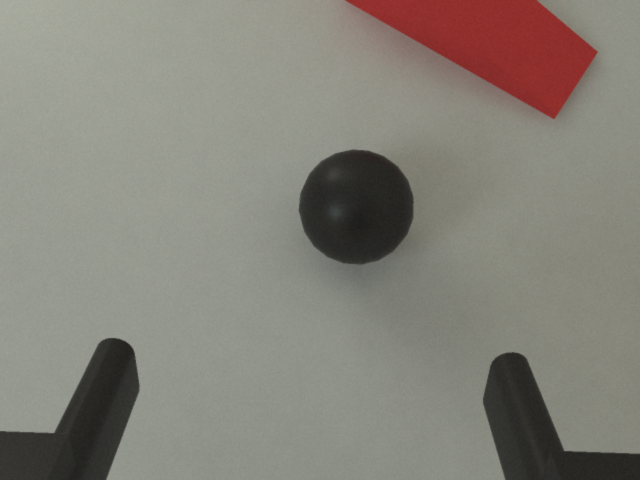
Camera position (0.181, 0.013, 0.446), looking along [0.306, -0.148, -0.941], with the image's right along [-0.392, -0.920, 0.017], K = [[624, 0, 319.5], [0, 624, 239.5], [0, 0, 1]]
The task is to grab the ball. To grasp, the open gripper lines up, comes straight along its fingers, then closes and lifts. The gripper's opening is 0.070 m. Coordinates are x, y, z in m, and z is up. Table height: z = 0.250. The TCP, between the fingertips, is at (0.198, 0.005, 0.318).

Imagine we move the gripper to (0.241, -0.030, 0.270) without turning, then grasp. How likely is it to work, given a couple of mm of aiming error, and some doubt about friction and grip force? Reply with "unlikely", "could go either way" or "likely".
likely

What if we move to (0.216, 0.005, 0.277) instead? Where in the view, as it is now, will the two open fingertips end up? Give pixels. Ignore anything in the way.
(158, 326) and (413, 335)
